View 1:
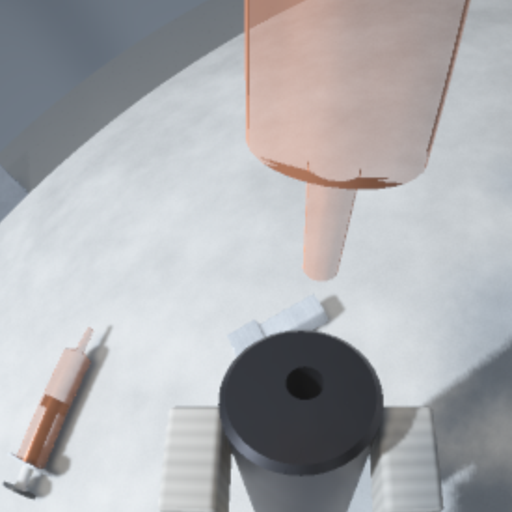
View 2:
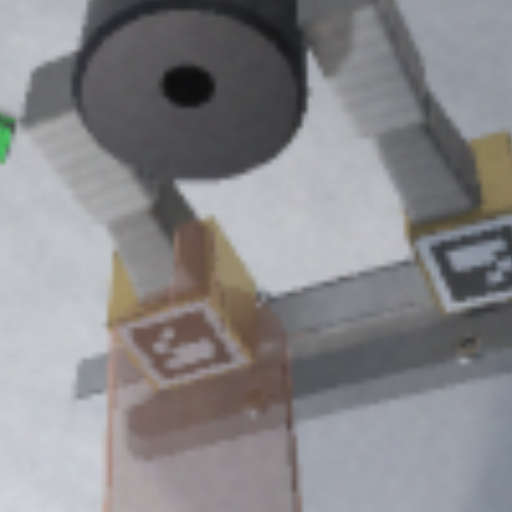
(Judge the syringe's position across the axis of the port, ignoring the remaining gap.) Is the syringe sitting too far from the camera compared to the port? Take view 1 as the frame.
No
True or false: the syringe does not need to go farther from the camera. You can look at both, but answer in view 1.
False
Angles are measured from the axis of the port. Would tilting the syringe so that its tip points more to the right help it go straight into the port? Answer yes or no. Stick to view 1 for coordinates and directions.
yes
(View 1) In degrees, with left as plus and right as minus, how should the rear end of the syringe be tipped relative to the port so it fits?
+4°
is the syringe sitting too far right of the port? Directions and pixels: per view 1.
yes
